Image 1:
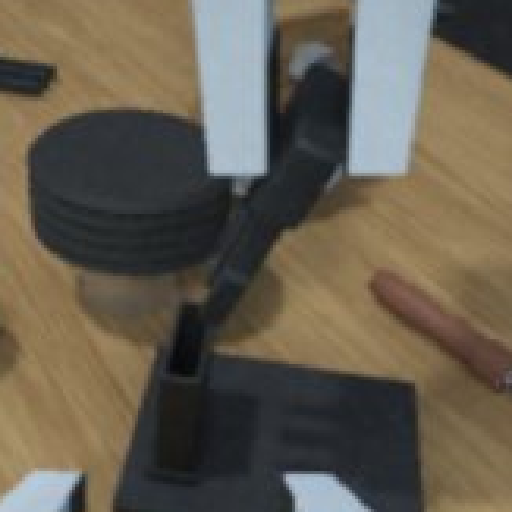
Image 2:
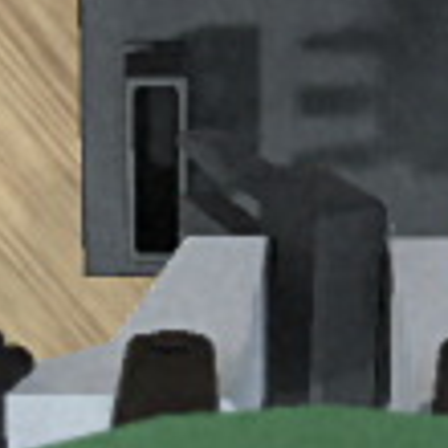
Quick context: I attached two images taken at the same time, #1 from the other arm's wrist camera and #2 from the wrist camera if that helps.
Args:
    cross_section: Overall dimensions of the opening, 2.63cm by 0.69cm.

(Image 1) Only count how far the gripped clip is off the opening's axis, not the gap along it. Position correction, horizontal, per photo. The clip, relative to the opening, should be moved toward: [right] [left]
Left

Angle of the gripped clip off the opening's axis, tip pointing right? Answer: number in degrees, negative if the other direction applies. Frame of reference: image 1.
-19

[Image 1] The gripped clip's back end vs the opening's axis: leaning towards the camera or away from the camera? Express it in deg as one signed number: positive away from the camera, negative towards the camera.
-7

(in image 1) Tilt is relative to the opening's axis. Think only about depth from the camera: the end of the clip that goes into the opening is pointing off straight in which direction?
Away from the camera

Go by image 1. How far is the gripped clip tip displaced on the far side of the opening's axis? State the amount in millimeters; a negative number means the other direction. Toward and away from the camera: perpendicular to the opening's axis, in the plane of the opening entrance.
-2

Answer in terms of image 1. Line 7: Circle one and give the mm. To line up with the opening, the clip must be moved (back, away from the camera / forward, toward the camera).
Back, away from the camera, 2 mm

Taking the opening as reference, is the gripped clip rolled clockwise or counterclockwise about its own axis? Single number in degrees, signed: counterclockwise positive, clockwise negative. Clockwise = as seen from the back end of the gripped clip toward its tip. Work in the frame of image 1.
0
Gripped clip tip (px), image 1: [218, 286]
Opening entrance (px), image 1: [190, 338]
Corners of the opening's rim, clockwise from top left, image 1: [184, 302], [212, 306], [196, 378], [165, 373]
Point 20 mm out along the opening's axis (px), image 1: [196, 265]
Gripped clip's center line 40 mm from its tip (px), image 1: [310, 132]
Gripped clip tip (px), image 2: [196, 207]
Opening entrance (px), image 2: [156, 170]
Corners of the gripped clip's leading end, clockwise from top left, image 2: [178, 131], [216, 128], [213, 281], [176, 286]
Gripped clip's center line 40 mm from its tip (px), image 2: [328, 309]
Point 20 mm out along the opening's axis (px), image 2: [159, 199]
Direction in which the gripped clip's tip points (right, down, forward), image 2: [-0.47, -0.25, 0.85]
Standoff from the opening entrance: 17 mm
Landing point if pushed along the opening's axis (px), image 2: [191, 182]
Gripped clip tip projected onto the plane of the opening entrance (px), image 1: [211, 347]
